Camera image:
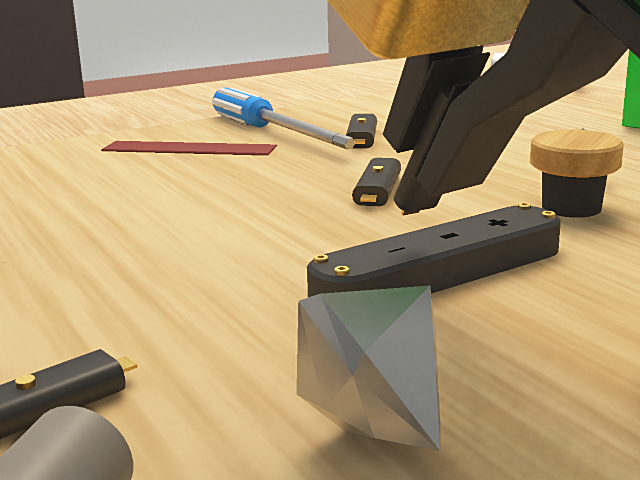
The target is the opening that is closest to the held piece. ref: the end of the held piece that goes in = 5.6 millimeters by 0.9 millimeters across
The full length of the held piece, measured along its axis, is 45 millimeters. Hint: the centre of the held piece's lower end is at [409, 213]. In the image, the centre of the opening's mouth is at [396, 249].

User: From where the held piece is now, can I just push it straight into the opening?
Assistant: No. Tilt the held piece's top 17° left and 26° to the far side, pivoting on its bottom. Twist it 5° counterclockwise, as seen from its top. Shift the held piece 3.6 mm left and 2.6 mm to the near side. Then guide it straight in.
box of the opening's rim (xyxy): [387, 247, 406, 252]
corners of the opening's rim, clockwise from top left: [387, 251], [403, 247], [406, 248], [389, 252]
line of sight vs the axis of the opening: 69°
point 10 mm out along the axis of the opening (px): [397, 216]
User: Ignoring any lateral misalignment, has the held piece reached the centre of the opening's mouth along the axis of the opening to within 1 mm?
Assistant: no
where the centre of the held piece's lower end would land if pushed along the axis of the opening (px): [409, 246]
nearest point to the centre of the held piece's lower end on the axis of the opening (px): [397, 216]
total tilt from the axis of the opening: 31°
